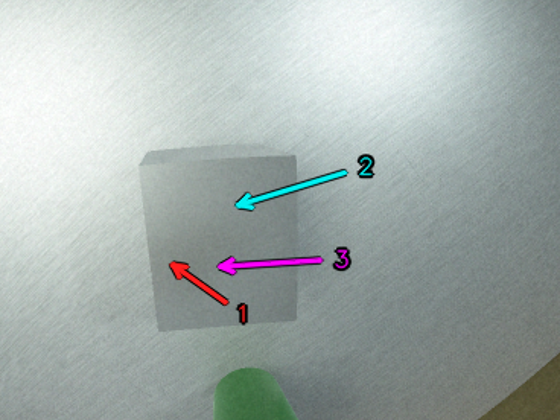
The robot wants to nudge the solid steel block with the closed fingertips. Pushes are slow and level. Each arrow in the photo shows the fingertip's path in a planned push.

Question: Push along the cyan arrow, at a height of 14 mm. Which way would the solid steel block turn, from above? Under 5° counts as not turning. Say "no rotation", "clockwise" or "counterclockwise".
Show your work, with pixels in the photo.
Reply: The push goes from (344, 172) to (238, 205).
In the photo, it goes mostly left.
The center of mass is at (214, 223). Projected to the push's height, it's at (210, 212).
The push's line passes through the center of mass.
Pushing left, through the center of mass, slides it with almost no turn.
Answer: no rotation
